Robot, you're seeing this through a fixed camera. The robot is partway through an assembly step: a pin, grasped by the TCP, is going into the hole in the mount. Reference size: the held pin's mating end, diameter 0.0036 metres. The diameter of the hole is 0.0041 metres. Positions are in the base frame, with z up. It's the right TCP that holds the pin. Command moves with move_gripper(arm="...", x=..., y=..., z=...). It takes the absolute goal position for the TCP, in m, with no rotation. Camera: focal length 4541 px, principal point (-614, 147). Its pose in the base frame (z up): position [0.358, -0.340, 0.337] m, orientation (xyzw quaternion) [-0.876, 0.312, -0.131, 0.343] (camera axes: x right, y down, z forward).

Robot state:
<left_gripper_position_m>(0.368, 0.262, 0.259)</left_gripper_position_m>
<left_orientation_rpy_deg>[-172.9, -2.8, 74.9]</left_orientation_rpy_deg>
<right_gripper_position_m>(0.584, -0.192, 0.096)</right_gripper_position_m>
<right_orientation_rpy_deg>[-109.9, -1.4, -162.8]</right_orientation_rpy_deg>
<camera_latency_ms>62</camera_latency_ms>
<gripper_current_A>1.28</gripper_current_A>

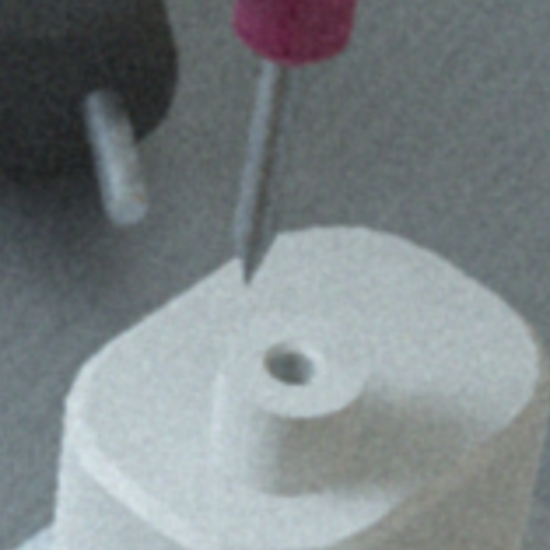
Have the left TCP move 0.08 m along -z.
move_gripper(arm="left", x=0.368, y=0.262, z=0.179)
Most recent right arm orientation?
[-109.9, -1.4, -162.8]
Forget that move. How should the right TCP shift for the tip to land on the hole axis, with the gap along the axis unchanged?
move_gripper(arm="right", x=0.587, y=-0.196, z=0.096)
